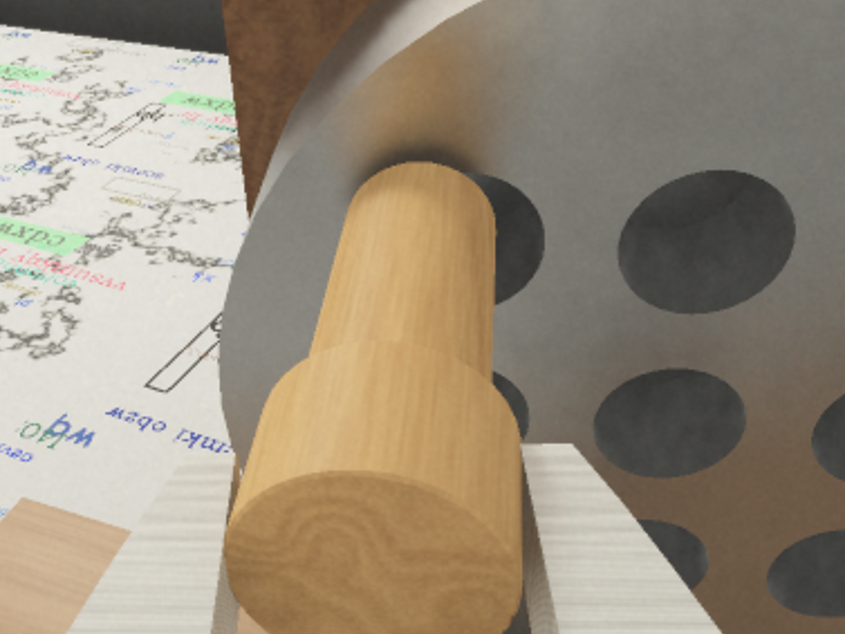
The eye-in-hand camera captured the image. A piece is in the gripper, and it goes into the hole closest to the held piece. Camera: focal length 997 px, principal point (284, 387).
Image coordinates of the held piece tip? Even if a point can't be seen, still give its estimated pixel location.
(419, 231)

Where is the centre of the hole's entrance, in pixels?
(462, 245)

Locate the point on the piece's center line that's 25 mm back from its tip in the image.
(408, 306)

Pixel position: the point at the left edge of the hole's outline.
(383, 242)

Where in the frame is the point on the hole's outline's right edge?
(544, 247)

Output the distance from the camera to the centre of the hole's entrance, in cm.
19.2 cm

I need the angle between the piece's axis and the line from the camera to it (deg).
30

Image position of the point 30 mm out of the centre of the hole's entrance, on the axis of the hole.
(460, 338)

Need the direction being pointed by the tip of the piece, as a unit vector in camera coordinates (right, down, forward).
[0.18, -0.62, 0.77]

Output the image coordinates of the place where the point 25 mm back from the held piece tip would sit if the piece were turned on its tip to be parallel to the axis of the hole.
(412, 307)

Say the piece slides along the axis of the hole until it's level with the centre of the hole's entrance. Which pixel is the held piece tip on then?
(420, 221)

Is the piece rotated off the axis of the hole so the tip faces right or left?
Right

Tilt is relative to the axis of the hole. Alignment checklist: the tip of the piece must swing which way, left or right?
left

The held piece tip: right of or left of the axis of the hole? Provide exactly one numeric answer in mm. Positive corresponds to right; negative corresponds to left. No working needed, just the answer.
-8.1

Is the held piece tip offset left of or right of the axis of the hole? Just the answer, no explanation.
Left

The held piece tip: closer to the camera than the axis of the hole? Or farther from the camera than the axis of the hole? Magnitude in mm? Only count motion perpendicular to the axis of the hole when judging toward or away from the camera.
4.9 mm closer

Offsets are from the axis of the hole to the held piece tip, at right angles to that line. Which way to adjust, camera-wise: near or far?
Far.

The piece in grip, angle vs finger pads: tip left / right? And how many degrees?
7° right

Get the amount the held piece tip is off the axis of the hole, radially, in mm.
9.5

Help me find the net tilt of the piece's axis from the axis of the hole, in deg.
2
